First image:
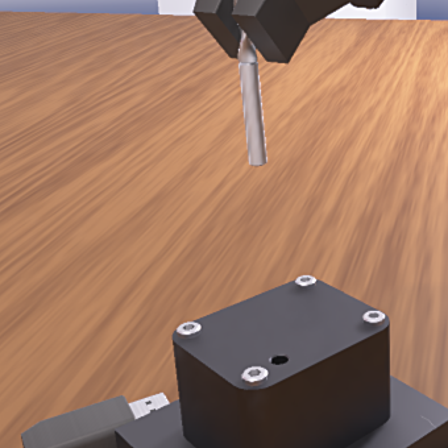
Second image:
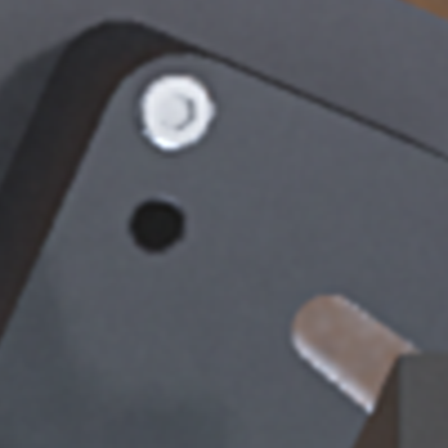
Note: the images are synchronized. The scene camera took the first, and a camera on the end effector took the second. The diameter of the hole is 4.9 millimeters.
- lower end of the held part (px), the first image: (258, 164)
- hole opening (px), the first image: (279, 359)
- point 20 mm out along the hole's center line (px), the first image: (275, 295)
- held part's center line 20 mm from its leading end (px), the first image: (250, 85)
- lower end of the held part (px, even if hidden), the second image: (325, 327)
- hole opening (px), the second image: (157, 225)
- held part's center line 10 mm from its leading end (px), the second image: (374, 365)
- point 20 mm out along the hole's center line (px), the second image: (203, 270)
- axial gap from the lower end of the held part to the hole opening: 59 mm
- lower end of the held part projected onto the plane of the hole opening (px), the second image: (155, 178)
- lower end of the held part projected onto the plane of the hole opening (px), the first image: (272, 367)

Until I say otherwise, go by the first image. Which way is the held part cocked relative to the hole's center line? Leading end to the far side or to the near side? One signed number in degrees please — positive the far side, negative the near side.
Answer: -1

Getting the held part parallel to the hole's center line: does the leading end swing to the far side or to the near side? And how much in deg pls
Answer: 1° to the far side

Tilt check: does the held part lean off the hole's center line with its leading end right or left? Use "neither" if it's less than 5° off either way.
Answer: neither

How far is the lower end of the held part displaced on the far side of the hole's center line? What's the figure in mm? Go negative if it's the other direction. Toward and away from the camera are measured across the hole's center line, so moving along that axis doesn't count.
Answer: -4

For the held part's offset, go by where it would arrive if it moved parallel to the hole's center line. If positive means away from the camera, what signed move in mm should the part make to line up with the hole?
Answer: +4 mm

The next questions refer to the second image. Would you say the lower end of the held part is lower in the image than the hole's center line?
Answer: no

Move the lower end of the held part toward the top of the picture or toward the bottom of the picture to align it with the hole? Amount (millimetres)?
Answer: 4 mm down

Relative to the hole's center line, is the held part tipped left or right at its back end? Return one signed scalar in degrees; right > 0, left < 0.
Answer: 2
